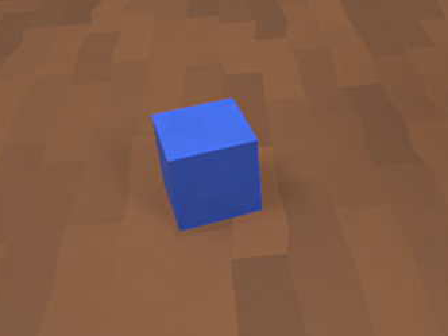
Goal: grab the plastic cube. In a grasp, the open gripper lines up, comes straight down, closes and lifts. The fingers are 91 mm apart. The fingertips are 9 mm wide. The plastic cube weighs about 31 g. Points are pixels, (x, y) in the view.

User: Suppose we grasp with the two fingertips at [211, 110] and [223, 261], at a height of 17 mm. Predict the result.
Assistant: It's held firmly, and lifts cleanly.
